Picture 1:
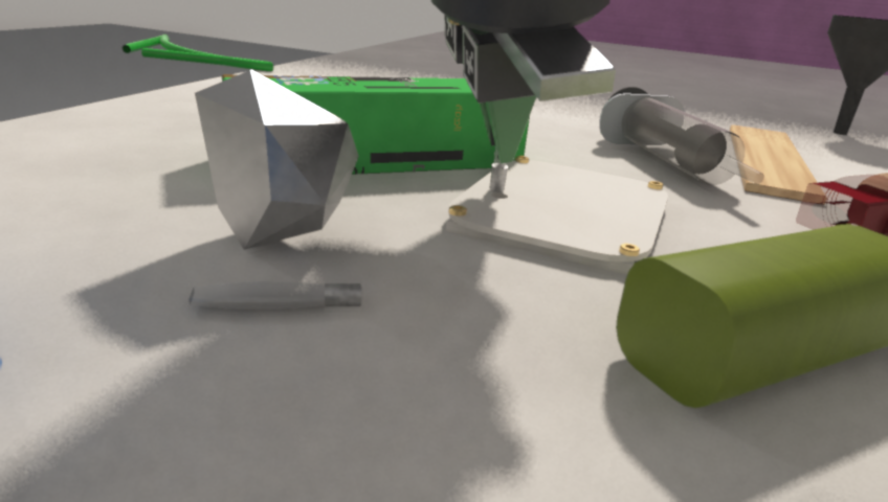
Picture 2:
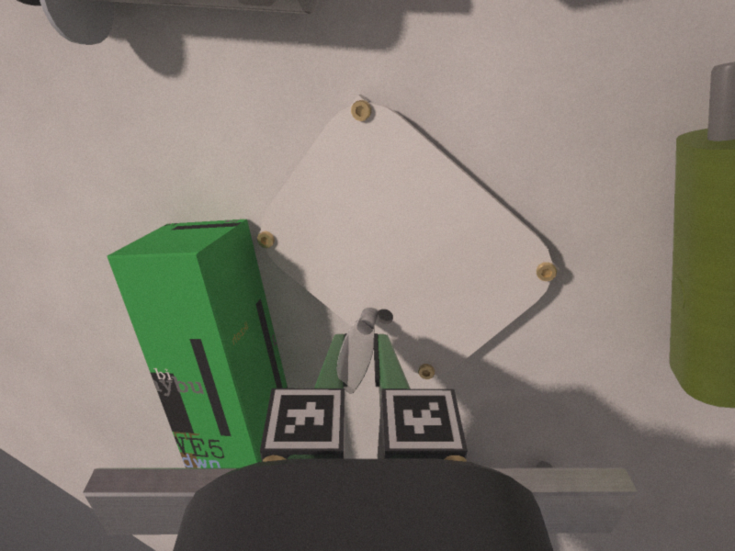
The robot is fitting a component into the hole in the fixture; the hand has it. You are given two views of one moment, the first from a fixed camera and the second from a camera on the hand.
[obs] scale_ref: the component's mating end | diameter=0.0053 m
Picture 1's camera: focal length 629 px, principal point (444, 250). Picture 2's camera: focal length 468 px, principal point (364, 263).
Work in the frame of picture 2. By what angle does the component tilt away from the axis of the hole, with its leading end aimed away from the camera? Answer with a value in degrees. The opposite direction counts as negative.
1
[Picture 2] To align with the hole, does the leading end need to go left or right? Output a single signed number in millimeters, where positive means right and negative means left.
5
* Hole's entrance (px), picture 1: (499, 195)
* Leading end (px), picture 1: (496, 188)
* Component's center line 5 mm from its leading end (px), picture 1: (498, 175)
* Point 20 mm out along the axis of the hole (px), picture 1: (507, 136)
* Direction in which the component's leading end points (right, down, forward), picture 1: [-0.10, 0.88, 0.46]
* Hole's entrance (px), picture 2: (384, 316)
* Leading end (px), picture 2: (369, 314)
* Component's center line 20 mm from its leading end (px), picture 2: (357, 348)
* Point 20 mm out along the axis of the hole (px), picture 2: (370, 351)
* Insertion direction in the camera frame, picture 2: [0.24, -0.40, 0.88]
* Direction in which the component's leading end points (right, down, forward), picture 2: [0.18, -0.40, 0.90]
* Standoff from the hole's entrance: 1 mm
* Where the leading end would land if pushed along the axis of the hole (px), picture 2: (370, 313)
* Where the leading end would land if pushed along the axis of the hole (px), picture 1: (496, 190)
